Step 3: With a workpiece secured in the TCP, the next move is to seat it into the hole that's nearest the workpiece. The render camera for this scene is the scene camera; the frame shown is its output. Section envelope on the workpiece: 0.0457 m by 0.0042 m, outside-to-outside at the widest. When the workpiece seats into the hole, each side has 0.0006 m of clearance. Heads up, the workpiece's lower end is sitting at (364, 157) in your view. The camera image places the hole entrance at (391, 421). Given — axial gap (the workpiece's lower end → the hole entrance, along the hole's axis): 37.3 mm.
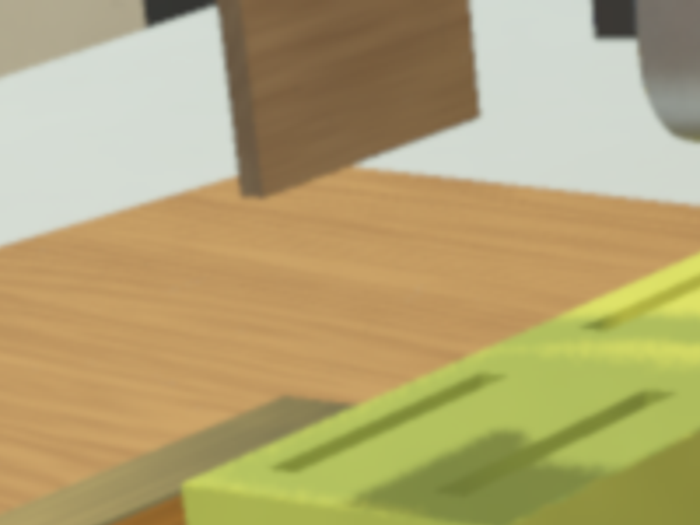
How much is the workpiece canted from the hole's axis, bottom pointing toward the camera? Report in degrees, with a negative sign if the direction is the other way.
0

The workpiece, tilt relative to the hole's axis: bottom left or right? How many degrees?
0°

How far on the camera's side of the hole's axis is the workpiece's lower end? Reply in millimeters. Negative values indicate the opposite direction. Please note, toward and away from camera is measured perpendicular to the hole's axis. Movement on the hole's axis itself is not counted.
0.2

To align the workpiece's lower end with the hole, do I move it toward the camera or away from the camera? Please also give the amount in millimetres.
0.2 mm away

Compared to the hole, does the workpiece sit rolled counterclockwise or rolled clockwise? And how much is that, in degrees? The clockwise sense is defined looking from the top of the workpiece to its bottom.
0°

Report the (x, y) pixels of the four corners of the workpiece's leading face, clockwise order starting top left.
(240, 197), (457, 117), (481, 118), (263, 199)

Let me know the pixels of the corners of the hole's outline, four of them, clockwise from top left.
(266, 469), (480, 372), (509, 375), (295, 473)

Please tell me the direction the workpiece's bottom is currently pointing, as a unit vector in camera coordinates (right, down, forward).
[0.15, 0.91, 0.39]

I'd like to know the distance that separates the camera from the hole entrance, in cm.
43.7 cm

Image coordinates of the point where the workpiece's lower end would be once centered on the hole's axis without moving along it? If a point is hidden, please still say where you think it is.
(362, 157)

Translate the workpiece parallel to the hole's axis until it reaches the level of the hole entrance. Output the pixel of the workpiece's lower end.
(392, 421)
